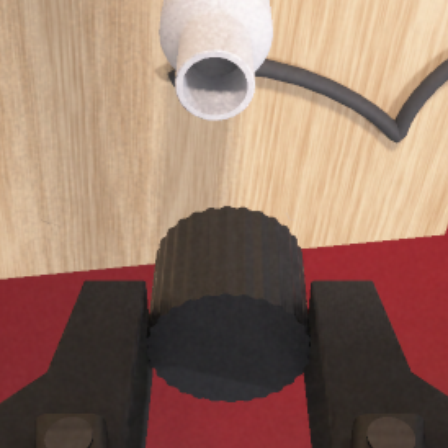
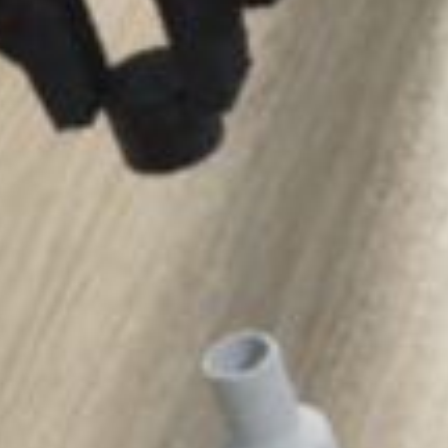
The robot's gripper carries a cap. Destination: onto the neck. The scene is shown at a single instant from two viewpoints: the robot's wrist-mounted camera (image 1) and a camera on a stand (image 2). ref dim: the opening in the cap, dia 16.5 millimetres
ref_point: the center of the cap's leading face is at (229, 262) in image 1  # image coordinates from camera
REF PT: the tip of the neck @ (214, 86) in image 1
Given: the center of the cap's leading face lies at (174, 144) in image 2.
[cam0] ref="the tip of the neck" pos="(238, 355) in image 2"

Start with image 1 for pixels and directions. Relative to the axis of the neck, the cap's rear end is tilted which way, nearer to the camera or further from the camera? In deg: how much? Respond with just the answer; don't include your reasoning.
2° further

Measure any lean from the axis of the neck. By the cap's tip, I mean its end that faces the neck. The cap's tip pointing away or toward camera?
toward

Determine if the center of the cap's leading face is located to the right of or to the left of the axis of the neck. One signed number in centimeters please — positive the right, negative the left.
0.3
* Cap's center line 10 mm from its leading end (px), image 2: (158, 101)

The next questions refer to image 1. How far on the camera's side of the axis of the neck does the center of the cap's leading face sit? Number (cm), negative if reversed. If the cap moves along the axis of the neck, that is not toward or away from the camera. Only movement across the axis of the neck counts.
0.0

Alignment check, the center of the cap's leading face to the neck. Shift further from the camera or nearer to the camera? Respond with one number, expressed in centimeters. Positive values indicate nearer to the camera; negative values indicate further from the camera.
0.0
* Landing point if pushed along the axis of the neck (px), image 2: (250, 354)
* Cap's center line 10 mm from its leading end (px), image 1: (228, 315)
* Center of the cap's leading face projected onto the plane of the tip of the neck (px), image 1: (227, 87)
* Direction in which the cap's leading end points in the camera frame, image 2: [0.27, 0.73, 0.62]

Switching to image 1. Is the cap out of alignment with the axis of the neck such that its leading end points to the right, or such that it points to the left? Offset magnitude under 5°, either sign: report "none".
none
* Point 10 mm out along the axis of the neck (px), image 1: (214, 113)
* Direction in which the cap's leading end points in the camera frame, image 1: [0.01, -0.61, 0.79]
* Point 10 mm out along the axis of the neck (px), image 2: (224, 315)

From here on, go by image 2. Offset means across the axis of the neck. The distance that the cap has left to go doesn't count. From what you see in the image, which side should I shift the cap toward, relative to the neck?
The left

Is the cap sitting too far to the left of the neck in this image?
No
